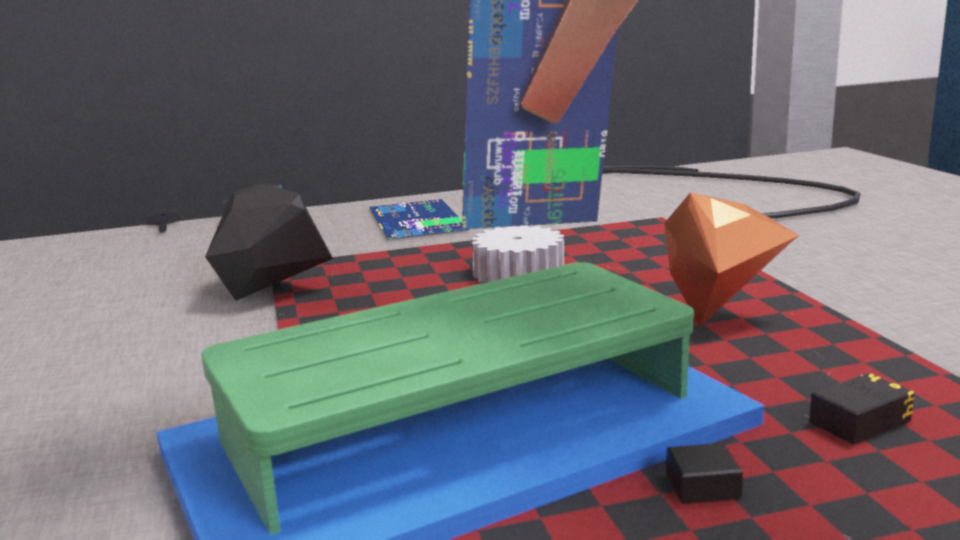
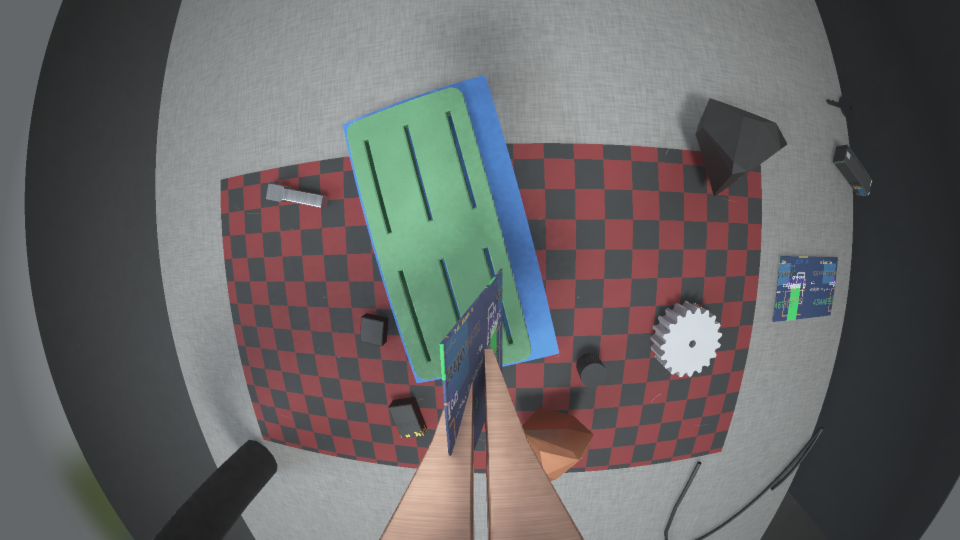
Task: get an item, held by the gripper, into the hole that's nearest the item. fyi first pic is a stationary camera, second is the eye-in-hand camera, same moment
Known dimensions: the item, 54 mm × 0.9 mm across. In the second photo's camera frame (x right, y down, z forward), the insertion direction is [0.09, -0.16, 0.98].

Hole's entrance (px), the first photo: [516, 285]
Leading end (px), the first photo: [530, 225]
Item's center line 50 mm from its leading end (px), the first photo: [539, 96]
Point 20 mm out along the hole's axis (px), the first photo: [514, 236]
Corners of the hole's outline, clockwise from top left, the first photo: [450, 299], [573, 271], [577, 272], [453, 301]
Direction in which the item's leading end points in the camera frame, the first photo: [-0.04, 0.91, 0.42]
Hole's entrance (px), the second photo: [498, 297]
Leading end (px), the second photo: [501, 323]
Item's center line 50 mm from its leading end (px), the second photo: [478, 372]
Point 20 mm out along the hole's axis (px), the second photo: [497, 307]
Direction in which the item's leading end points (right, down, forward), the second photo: [0.22, -0.21, 0.95]
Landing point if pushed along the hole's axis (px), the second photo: [503, 310]
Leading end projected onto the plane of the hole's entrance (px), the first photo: [532, 281]

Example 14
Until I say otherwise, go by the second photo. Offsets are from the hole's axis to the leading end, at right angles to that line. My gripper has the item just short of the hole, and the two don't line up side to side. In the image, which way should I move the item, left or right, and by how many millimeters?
Left, 2.5 mm

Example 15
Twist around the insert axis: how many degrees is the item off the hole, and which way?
15°, clockwise

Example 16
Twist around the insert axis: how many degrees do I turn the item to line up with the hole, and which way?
15°, counterclockwise

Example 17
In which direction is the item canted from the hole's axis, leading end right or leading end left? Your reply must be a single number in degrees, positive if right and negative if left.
7

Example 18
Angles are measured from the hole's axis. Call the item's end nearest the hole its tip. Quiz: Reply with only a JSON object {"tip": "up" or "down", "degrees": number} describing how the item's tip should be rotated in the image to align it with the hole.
{"tip": "down", "degrees": 3}

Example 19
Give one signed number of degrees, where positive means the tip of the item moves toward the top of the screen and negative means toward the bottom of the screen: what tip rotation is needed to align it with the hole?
-3

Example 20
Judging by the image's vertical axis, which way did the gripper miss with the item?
Down

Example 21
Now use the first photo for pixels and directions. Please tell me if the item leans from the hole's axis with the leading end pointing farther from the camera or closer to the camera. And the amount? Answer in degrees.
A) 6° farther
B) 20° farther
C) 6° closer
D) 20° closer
A
